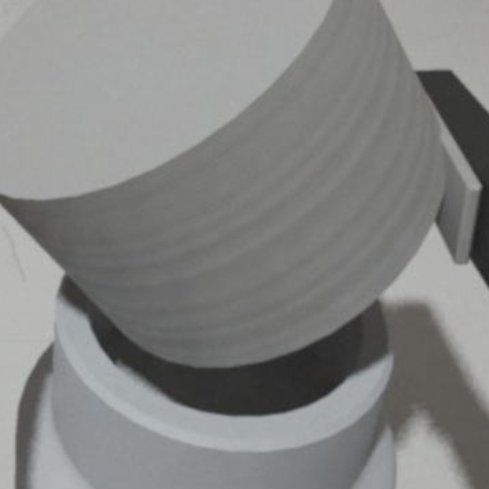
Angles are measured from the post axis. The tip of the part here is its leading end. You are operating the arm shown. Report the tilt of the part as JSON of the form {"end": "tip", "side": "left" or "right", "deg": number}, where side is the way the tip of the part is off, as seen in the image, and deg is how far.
{"end": "tip", "side": "right", "deg": 32}

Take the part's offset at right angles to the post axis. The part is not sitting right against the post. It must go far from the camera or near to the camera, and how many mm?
Near to the camera, by 4 mm.

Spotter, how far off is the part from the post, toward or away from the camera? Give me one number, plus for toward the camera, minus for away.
-4 mm

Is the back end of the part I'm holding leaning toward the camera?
Yes.

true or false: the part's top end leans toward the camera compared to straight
true

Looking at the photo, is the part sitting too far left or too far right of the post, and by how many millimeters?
Too far right, 2 mm

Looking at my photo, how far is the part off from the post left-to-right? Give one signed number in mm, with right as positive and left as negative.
+2 mm
